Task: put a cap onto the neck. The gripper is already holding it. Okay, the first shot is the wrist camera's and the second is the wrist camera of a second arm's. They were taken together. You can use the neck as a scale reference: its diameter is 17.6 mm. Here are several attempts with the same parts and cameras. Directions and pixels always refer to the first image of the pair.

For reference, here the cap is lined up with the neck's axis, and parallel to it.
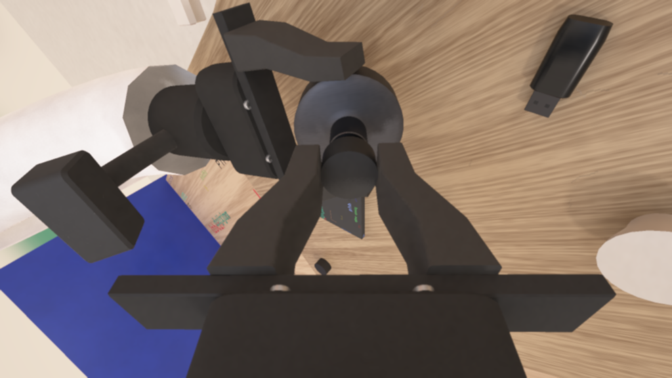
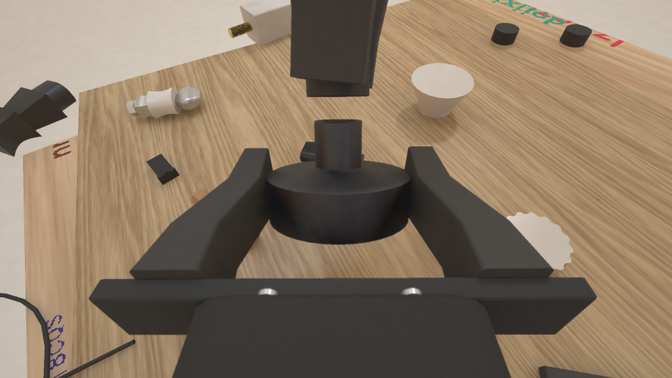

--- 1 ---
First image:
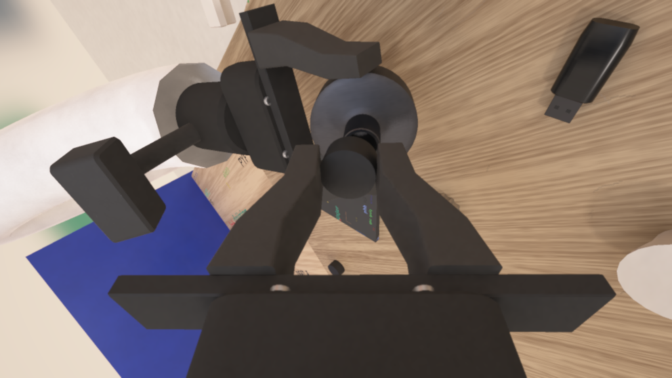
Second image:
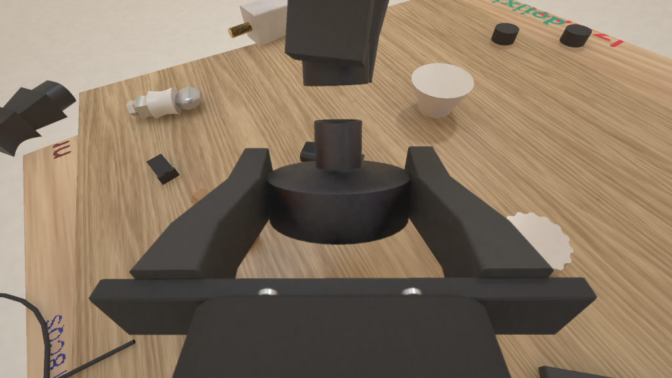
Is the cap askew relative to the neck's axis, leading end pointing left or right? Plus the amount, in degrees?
5 degrees right
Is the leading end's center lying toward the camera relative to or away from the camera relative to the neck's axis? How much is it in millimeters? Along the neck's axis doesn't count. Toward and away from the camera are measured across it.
0.4 mm away

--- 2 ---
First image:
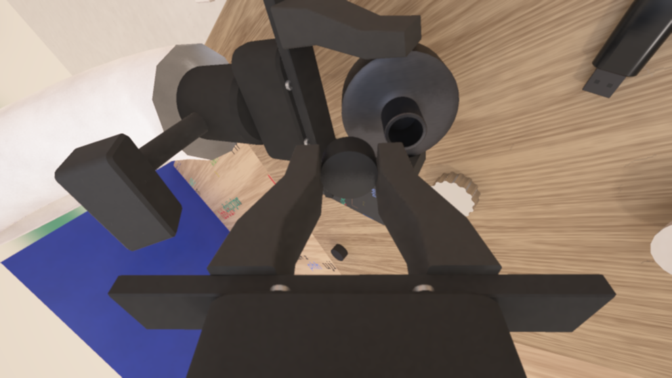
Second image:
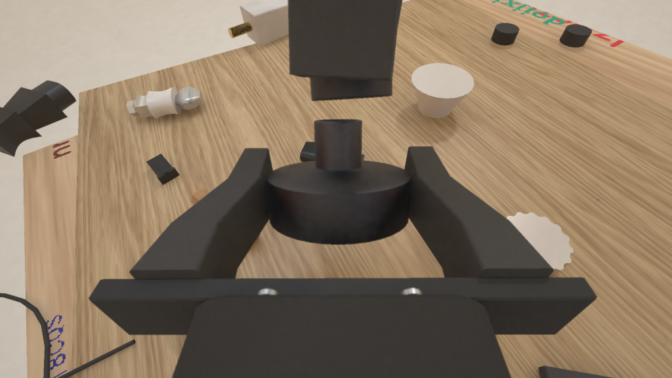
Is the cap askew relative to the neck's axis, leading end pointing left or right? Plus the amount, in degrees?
1 degree left
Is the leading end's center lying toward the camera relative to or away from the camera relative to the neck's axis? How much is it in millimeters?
3.9 mm away
